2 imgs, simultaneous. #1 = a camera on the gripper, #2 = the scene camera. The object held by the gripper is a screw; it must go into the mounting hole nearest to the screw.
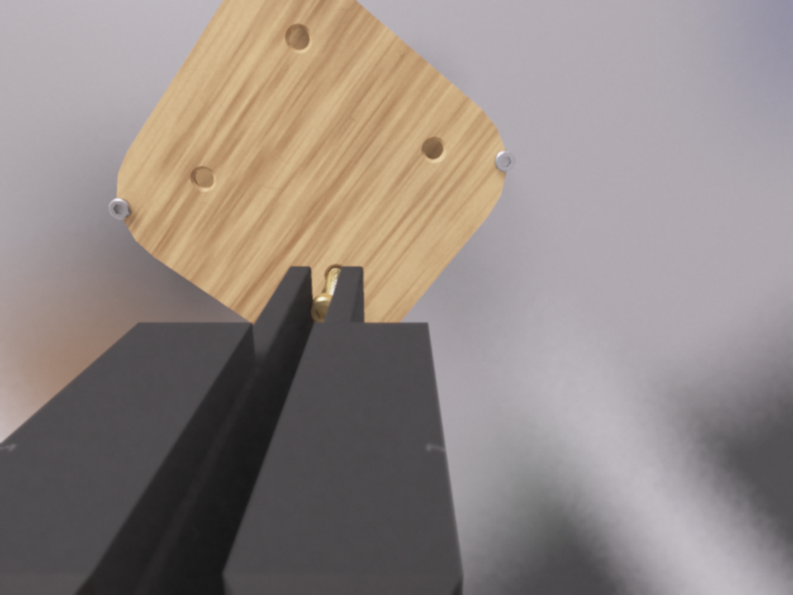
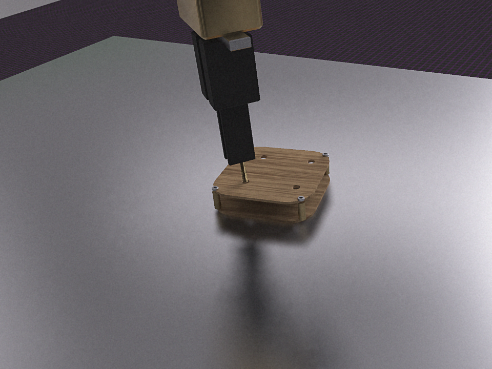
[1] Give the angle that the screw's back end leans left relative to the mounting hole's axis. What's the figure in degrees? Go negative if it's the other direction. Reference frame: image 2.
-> 2
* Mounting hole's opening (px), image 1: (336, 275)
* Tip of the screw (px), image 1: (336, 275)
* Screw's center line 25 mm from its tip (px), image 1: (324, 311)
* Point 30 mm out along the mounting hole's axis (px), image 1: (326, 317)
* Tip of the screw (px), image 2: (245, 181)
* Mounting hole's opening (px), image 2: (245, 181)
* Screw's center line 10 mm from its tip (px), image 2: (243, 169)
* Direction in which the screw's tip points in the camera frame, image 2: [0.13, 0.87, 0.47]
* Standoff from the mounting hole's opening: 0.2 mm
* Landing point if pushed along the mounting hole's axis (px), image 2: (245, 181)
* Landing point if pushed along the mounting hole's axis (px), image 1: (336, 275)

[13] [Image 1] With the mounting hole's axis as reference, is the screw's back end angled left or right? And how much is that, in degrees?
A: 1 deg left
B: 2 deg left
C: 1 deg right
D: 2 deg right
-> B

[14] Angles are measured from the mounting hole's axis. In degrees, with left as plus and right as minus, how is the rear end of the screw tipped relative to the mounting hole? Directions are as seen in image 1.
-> +2°
